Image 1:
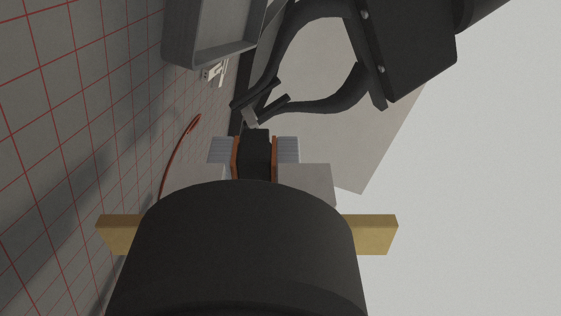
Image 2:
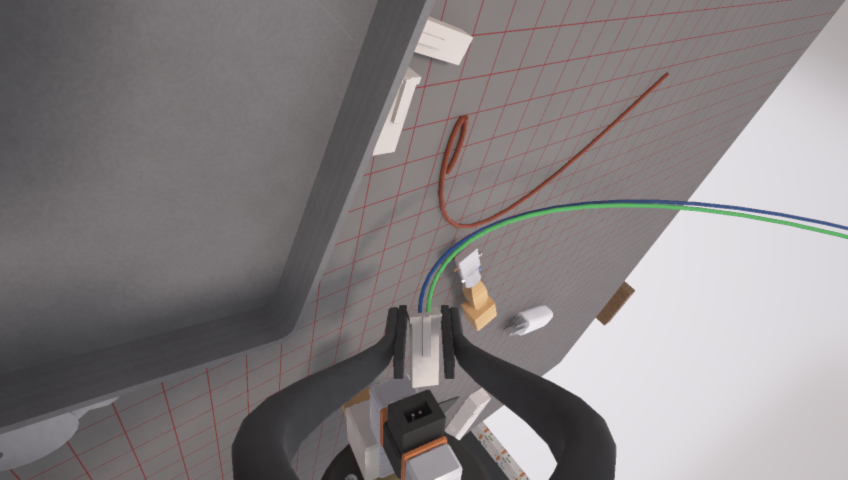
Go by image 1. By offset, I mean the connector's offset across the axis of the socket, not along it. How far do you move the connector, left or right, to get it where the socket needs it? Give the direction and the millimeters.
1.1 mm right

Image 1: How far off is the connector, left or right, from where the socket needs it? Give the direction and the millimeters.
1.1 mm left

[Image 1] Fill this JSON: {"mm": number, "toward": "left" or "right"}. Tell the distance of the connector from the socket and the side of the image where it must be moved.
{"mm": 1.1, "toward": "right"}

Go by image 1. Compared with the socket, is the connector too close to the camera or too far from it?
Too far

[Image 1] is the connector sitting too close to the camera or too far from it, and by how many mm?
too far from the camera, 2.8 mm

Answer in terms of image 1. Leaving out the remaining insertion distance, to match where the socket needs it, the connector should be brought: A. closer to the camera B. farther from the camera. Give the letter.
A

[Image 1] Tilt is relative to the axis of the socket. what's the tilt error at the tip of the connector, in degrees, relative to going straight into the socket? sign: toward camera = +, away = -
+8°

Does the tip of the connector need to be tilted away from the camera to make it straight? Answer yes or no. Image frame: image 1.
yes

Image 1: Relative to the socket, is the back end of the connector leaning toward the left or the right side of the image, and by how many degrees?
Toward the left side, 17 degrees

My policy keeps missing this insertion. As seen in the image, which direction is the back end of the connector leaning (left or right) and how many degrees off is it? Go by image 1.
Left, 17 degrees

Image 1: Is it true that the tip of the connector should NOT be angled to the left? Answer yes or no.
no
